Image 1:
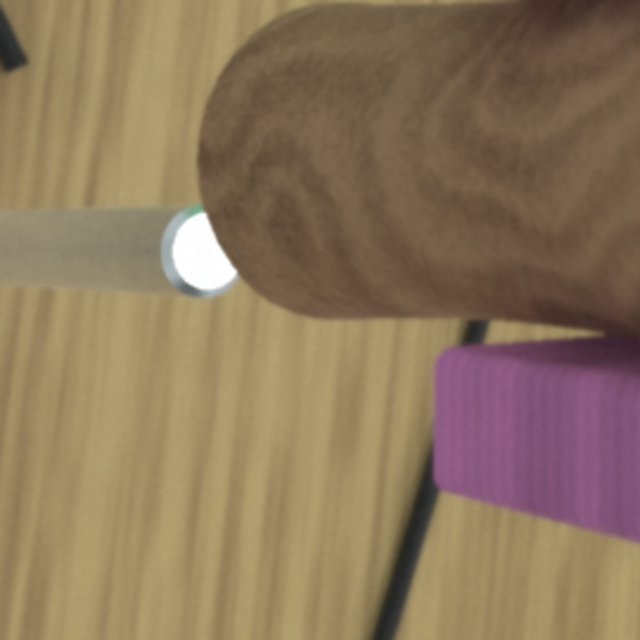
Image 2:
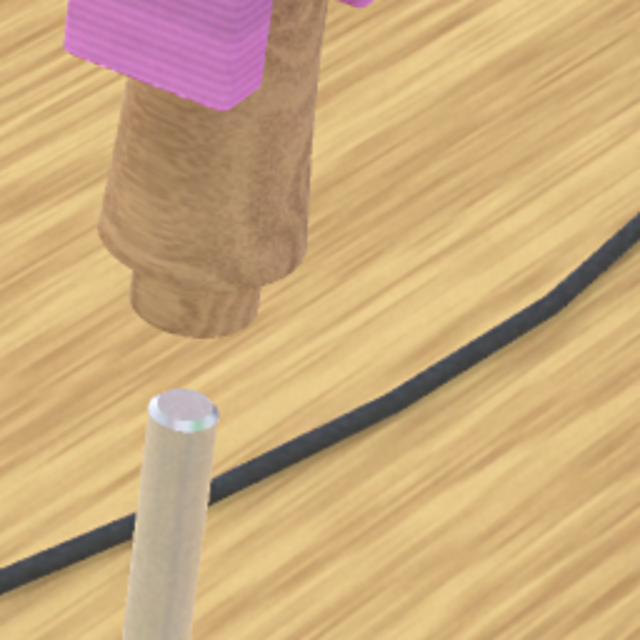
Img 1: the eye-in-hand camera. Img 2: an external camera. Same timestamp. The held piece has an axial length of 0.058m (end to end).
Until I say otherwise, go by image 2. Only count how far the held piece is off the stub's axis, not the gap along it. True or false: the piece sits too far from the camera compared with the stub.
False
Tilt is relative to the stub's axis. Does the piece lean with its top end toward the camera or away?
away
